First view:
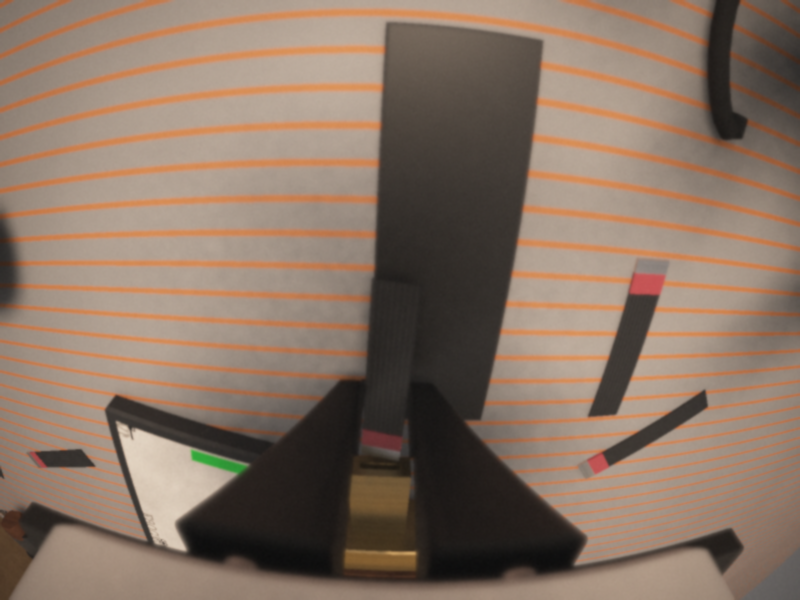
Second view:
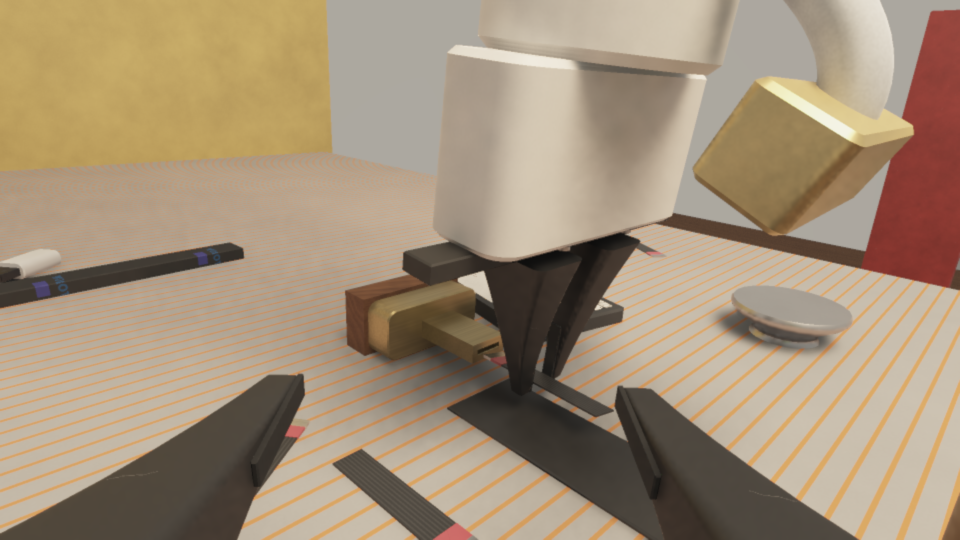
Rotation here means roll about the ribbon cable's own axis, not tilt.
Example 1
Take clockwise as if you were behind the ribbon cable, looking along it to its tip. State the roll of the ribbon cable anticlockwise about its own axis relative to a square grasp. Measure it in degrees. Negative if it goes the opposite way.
-10
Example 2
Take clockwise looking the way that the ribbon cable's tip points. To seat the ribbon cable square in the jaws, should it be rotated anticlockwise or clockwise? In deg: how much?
Anticlockwise, 10 degrees
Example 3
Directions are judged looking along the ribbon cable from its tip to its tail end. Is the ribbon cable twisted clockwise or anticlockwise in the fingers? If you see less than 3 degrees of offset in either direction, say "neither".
Anticlockwise
